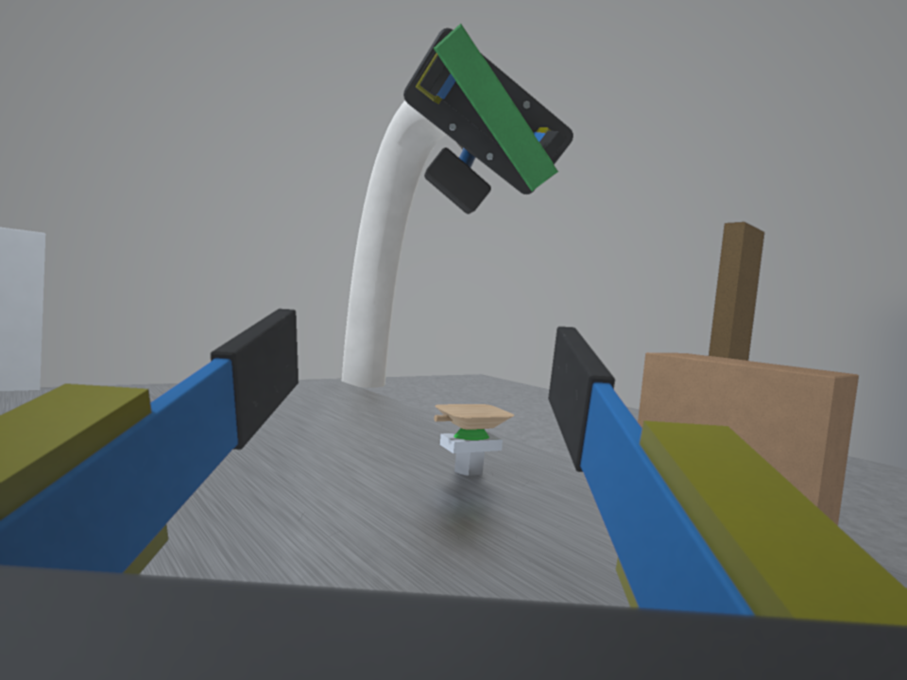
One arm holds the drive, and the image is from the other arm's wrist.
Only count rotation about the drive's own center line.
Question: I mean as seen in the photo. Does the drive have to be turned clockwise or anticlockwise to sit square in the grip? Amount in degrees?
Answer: 16° anticlockwise

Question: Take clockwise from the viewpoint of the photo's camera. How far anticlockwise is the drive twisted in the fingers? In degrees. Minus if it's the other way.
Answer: -16

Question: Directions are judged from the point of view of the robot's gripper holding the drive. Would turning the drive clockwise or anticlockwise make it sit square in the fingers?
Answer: clockwise

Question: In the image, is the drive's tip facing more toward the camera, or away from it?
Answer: toward

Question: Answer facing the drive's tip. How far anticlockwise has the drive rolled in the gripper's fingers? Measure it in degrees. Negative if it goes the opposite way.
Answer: -16
